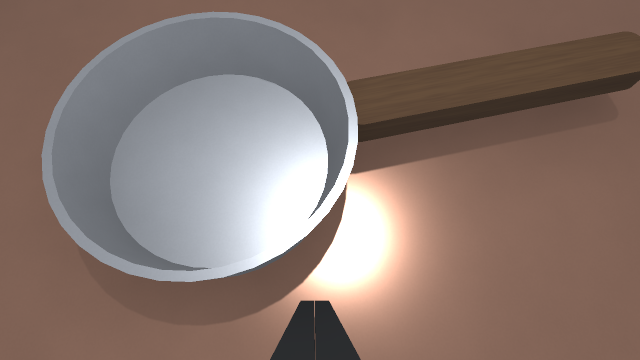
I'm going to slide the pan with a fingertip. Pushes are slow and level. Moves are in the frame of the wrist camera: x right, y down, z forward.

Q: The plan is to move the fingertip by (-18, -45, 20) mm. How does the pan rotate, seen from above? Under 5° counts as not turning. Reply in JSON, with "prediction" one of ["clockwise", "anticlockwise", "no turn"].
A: {"prediction": "no turn"}

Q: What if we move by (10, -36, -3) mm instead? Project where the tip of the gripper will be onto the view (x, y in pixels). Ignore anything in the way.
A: (342, 219)

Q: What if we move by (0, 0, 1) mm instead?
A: (314, 314)
